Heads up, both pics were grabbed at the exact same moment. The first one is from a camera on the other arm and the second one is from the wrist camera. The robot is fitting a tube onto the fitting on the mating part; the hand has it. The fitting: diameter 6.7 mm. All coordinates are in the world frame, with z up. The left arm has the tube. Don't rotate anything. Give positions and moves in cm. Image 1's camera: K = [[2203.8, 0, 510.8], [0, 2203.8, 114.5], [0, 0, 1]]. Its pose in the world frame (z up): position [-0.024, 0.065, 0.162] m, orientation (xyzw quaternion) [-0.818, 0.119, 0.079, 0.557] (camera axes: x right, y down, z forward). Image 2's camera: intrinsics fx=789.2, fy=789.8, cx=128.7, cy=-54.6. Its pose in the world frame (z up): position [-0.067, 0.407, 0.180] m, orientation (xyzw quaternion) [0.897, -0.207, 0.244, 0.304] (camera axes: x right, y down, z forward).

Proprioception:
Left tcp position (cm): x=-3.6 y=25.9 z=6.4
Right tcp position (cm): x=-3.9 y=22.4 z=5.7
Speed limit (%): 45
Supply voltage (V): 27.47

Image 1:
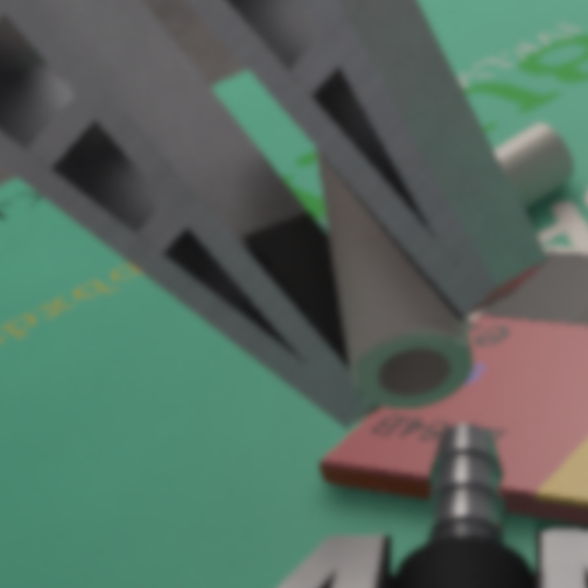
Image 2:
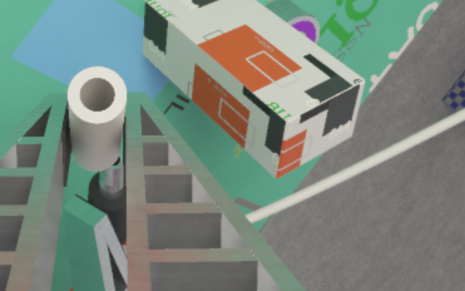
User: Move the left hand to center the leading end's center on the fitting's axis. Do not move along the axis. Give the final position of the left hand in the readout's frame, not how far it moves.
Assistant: x=-3.1 y=25.8 z=6.4
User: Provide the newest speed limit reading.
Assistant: 45%
